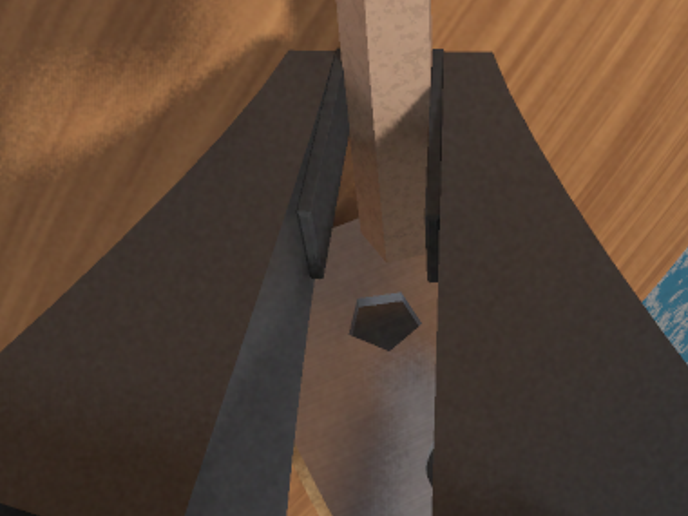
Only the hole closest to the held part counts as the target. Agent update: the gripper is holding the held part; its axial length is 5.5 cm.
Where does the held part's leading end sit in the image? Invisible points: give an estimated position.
[401, 236]

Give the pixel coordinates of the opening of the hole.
[383, 319]

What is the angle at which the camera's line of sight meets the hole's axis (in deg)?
33 deg

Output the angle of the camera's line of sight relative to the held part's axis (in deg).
42 deg

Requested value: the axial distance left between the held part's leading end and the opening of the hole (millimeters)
22 mm

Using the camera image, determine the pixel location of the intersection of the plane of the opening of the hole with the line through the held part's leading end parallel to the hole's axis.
[410, 314]

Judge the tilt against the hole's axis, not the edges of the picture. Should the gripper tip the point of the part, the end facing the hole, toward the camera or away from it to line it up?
Away from it

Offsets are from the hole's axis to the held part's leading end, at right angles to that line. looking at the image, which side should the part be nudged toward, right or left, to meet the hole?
left

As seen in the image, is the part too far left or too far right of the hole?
Too far right

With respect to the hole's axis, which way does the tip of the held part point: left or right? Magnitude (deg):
Left, 1 deg

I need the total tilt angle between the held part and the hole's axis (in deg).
2 deg
